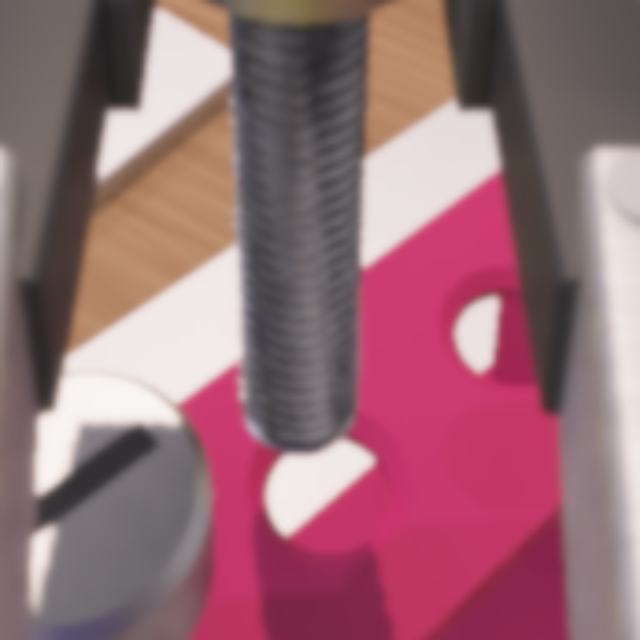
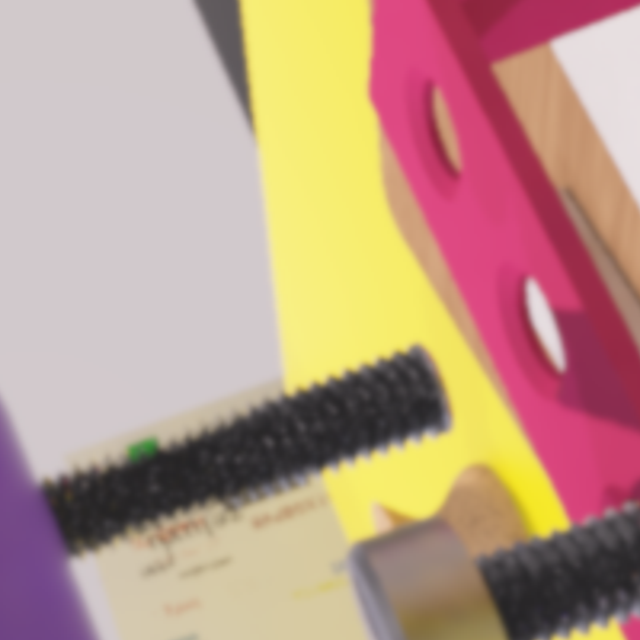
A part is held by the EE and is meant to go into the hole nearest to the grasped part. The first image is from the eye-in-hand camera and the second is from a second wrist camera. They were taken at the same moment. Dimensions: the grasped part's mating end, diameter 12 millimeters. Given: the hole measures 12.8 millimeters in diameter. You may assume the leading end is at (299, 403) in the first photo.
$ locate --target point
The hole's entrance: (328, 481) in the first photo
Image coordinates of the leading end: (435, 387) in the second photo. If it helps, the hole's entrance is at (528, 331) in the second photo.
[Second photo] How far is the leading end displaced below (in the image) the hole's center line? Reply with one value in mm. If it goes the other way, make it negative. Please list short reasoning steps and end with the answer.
Leading end at (435, 387), hole at (528, 331)
Gap along the axis ≈ 11.1 mm
Pushed straight in, it lands at (530, 353)
Its miss has a component of 21.5 px down in the image
Scale that way ≈ 8.77 px/mm
Offset = 21.5 / 8.77 = 2.5 mm
Answer: +2.5
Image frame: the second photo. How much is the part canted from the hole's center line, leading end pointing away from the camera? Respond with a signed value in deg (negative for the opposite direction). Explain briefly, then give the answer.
If it were straight, the part would be seen about 77° from end-on
It's seen about 77° from end-on
Its rear end leans 77 - 77 = 0°
Answer: 0
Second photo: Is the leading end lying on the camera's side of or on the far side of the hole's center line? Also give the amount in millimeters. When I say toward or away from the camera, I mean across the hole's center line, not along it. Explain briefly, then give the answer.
The second photo: leading end at (435, 387), hole at (528, 331)
The first photo: leading end at (299, 403), hole at (328, 481)
Let g be the gap along the axis, d the offset away from the second photo's camera, and s the offset downward in the second photo
s ≈ 2.4 mm
In the second photo it looks 11.2 mm out along the axis: 0.95 g + 0.3 d = 11.2
In the first photo it looks 6.6 mm out along the axis: 0.52 g + 0.79 d - 0.33 s = 6.6
Solving: g = 11.2 mm, d = 2.0 mm
Answer: 2.0 mm to the far side
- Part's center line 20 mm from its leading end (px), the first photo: (299, 266)
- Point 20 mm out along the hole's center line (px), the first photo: (331, 355)
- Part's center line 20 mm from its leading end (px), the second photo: (269, 445)
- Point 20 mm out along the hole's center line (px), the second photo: (356, 392)
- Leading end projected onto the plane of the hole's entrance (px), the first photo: (299, 471)
